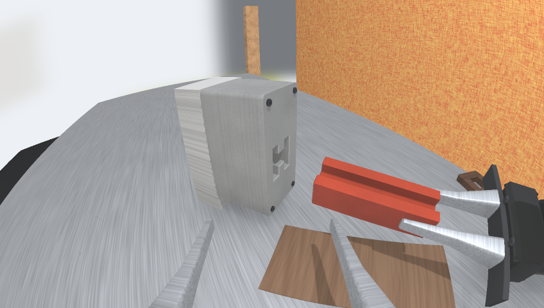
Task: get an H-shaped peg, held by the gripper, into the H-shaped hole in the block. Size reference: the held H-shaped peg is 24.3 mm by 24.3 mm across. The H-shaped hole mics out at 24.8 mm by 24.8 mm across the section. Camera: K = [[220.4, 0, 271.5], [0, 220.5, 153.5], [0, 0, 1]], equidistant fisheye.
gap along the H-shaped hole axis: 28.6 mm
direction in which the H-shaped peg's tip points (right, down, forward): [-0.89, -0.27, 0.38]
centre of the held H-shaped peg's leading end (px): (318, 180)
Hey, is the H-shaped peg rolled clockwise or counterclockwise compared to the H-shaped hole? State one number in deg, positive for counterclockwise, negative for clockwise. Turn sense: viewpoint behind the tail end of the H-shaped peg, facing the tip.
17
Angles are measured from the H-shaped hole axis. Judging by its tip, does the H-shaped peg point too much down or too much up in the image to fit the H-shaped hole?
up
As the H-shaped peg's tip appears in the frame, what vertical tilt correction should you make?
Tip tilted down
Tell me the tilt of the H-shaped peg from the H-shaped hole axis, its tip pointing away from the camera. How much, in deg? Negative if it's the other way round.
-4
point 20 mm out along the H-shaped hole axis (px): (307, 164)
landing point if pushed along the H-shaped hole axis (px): (281, 170)
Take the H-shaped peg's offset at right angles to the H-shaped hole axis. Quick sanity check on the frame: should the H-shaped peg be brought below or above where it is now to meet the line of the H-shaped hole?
Above
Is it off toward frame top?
No
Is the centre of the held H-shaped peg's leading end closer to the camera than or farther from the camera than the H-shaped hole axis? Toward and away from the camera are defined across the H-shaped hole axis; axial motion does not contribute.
farther
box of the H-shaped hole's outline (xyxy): [273, 136, 289, 180]
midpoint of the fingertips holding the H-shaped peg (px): (403, 205)
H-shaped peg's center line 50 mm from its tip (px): (386, 201)
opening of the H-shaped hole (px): (281, 157)
